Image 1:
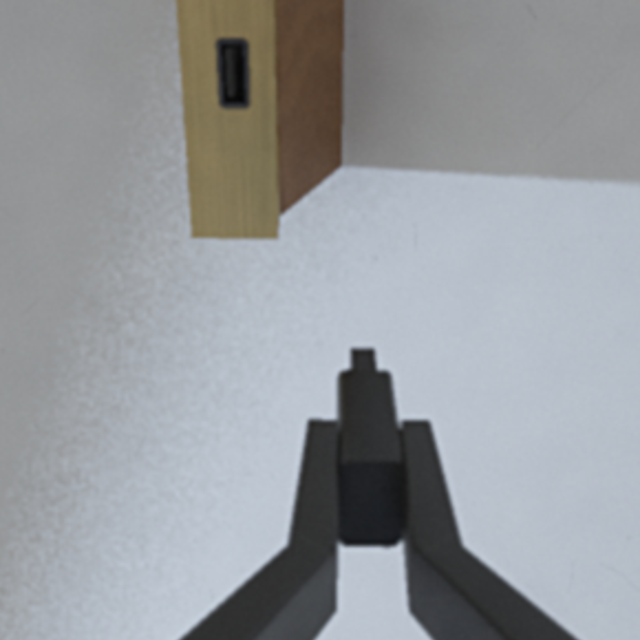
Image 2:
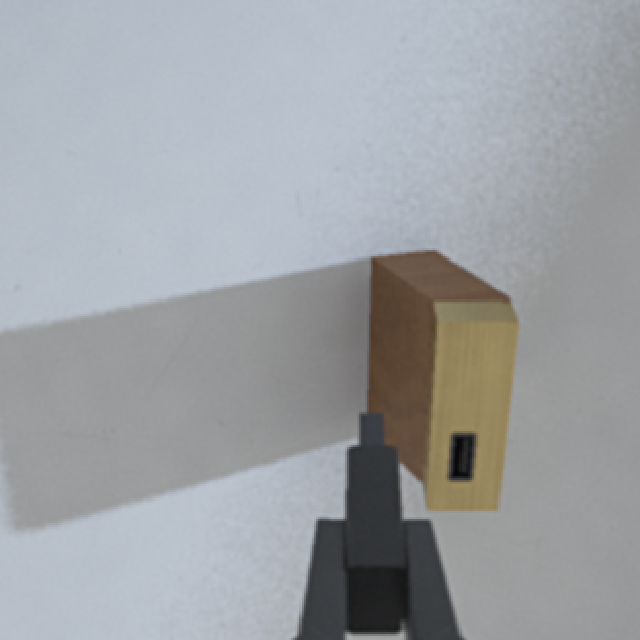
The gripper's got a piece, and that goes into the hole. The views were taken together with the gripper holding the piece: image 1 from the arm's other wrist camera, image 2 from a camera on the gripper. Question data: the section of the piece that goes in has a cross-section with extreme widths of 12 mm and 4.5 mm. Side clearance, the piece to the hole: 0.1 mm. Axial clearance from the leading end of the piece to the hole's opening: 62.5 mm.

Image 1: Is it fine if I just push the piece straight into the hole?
No. Swing the piece's rear end 6.2 deg farther from the camera, pivoting on its tip. Shift the piece 29.1 mm left and 33.6 mm closer to the camera. Then push it straight in.
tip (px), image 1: (362, 378)
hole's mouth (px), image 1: (233, 73)
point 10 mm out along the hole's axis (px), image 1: (229, 87)
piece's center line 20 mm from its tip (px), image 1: (365, 428)
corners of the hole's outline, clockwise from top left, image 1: (220, 42), (244, 43), (246, 104), (223, 103)
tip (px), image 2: (370, 440)
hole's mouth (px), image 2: (462, 457)
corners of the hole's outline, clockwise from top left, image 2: (454, 435), (473, 435), (469, 478), (451, 478)
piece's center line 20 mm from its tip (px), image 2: (372, 504)
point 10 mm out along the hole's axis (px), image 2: (466, 476)
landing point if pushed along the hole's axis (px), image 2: (364, 320)
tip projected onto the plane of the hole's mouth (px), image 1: (356, 240)
